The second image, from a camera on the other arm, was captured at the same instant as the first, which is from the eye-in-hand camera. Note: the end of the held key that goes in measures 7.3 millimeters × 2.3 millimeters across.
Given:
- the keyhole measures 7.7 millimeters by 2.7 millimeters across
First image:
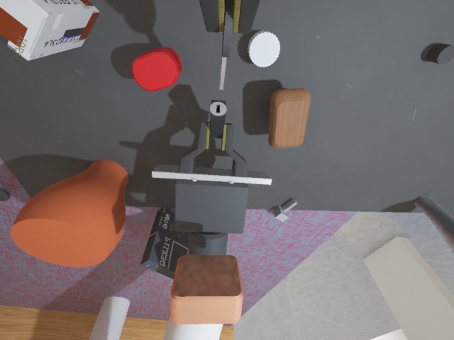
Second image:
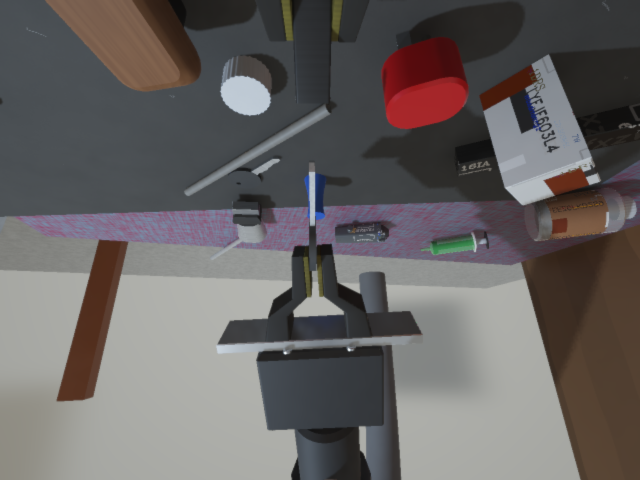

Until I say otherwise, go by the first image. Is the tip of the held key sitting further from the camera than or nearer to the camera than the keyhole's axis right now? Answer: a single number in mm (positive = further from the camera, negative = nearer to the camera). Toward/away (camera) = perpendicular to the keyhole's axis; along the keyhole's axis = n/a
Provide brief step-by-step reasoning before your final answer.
The first image: tip at [221, 88], keyhole at [218, 108]
The second image: tip at [311, 161], keyhole at [313, 98]
Let g be the gap along the axis, d the offset away from the first image's camera, and s the offset to the right in the first image
s ≈ 0.8 mm
In the first image it looks 13.5 mm out along the axis: 0.6 g + 0.8 d = 13.5
In the second image it looks 23.8 mm out along the axis: 0.98 g - 0.2 d + 0.01 s = 23.8
Solving: g = 24.0 mm, d = -1.2 mm
Final answer: -1.2
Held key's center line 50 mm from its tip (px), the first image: [228, 10]
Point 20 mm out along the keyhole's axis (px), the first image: [219, 91]
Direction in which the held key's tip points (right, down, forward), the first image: [-0.10, 0.34, 0.94]
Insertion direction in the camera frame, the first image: [-0.10, 0.34, 0.94]
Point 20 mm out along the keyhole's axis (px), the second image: [313, 150]
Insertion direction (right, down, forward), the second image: [0.00, -0.79, -0.61]
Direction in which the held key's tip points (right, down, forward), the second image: [0.00, -0.79, -0.61]
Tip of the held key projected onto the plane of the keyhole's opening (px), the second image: [311, 98]
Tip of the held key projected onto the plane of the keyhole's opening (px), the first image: [219, 110]
